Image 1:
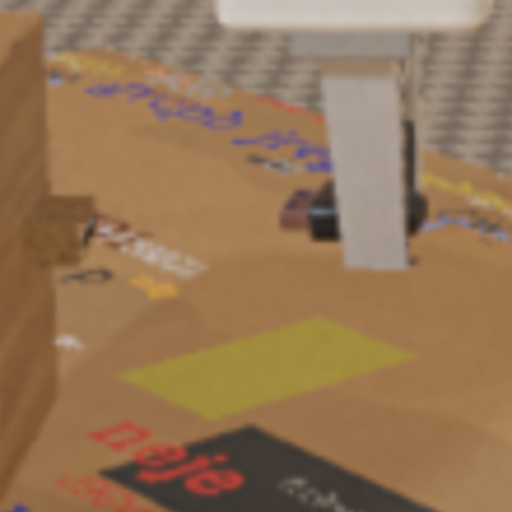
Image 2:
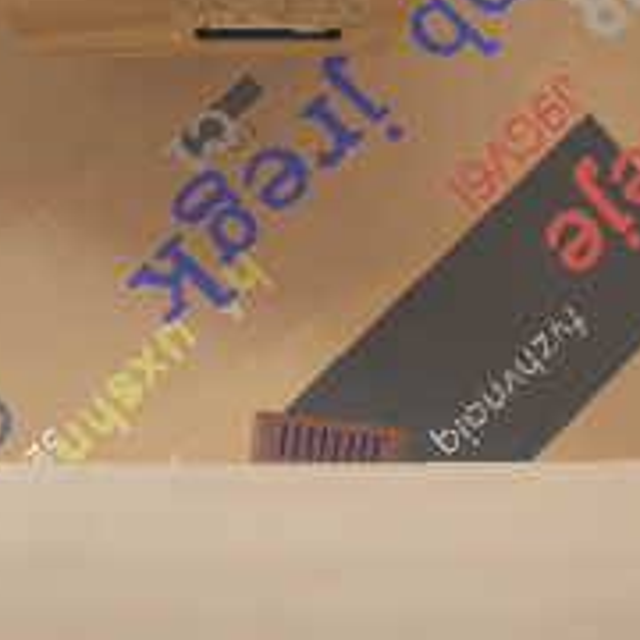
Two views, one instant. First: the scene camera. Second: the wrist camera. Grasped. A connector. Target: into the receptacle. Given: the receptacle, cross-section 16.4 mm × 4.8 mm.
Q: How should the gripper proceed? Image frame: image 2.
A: Swing the connector's tail end 7 degrees right, pivoting on its tip. Shift the connector 6.7 mm left and 3.2 mm to the far side. Then guide it straight in.
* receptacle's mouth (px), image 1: (87, 231)
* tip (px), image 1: (288, 208)
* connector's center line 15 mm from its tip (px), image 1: (355, 211)
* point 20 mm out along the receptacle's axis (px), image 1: (178, 232)
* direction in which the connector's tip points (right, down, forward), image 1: [-0.97, -0.01, 0.25]
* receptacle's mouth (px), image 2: (268, 33)
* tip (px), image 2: (331, 421)
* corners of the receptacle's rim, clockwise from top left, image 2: (193, 27), (344, 28), (339, 41), (196, 40)
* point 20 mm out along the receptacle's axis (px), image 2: (268, 206)
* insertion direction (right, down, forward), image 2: [0.00, -0.99, -0.14]
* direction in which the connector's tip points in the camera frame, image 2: [0.12, -0.98, -0.14]
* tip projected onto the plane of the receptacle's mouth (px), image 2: (330, 23)
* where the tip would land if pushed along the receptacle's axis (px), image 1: (92, 206)
